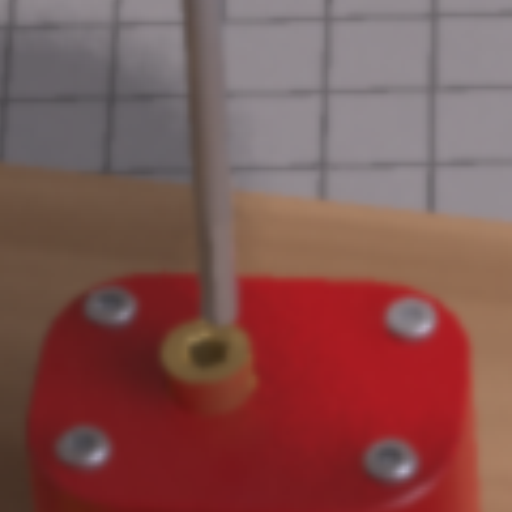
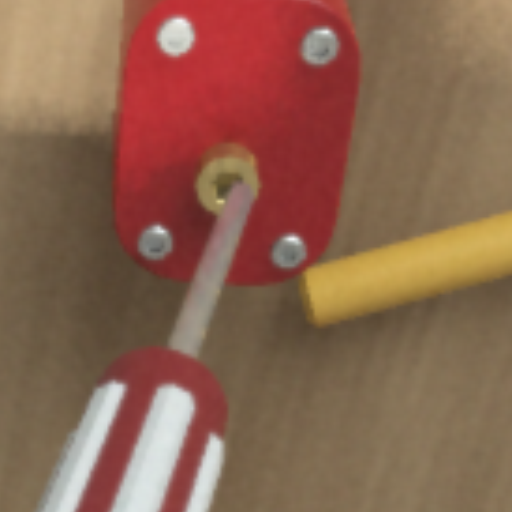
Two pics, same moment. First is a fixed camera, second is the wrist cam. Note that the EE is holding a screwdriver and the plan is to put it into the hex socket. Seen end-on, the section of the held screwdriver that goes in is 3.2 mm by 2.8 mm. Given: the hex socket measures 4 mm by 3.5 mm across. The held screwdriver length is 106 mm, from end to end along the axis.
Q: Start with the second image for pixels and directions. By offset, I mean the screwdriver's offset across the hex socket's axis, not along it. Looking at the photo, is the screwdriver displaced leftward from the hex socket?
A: No
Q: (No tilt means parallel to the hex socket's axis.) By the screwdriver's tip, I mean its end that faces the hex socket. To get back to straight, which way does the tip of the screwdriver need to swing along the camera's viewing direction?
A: Toward the camera
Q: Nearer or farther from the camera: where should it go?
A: farther
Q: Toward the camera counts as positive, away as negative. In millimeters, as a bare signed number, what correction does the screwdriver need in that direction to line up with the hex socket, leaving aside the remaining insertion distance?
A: -1.4
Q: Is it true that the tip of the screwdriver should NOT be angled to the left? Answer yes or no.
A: no
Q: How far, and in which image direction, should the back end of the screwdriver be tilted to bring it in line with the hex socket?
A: 12° to the right
